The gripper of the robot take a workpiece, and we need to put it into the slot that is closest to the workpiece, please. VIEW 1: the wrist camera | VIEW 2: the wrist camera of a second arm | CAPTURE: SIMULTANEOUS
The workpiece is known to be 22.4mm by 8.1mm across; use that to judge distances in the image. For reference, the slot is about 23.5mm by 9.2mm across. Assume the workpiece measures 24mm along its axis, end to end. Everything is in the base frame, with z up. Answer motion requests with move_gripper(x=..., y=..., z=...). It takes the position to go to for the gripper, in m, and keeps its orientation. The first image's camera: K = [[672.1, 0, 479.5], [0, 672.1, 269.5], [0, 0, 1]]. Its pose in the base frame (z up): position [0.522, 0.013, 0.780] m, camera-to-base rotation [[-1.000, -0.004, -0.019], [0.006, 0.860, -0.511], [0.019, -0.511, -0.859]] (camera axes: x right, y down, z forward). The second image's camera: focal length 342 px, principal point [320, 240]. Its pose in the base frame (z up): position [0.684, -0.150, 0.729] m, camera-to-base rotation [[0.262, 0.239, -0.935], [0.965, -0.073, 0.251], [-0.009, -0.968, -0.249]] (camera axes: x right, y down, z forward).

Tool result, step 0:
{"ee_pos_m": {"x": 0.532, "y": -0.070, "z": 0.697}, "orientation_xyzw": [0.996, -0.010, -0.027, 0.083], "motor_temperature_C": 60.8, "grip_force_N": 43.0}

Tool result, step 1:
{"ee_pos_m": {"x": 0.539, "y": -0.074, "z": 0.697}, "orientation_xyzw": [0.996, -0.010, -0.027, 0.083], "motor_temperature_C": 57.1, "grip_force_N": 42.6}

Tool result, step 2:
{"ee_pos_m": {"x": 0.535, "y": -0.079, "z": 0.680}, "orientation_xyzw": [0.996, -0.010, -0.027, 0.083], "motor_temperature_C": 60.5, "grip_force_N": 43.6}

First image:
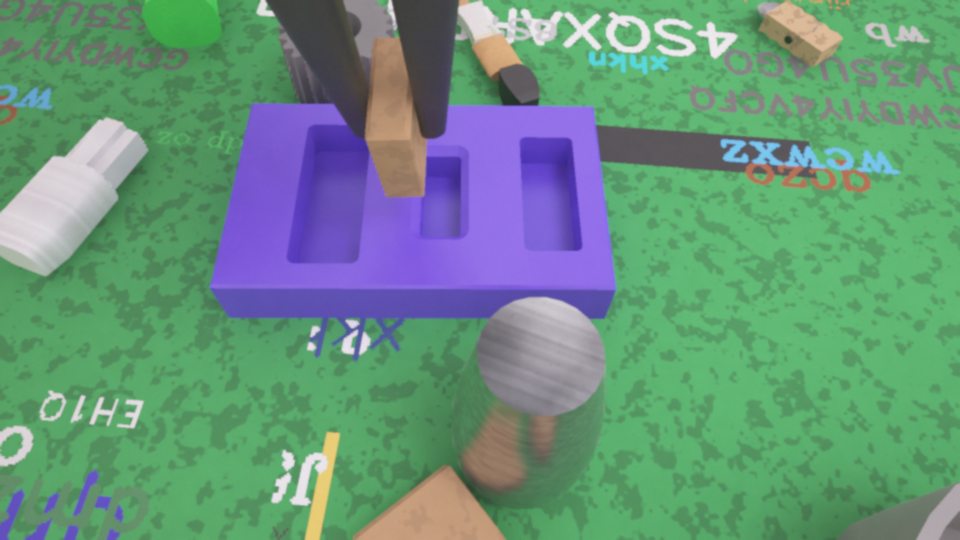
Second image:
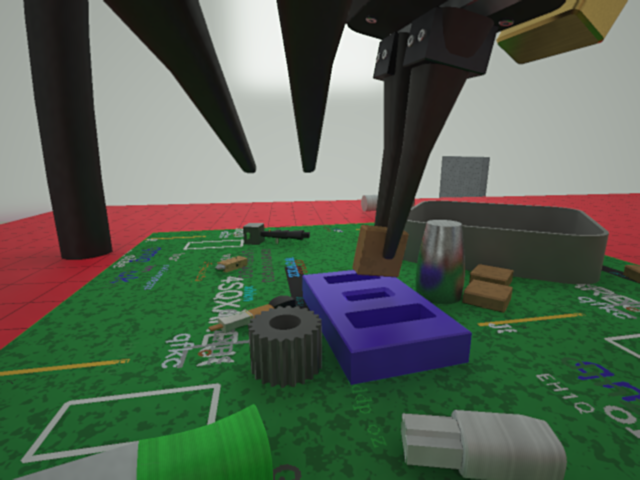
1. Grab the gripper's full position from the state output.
{"x": 0.535, "y": -0.079, "z": 0.680}

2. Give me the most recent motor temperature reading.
60.5 C
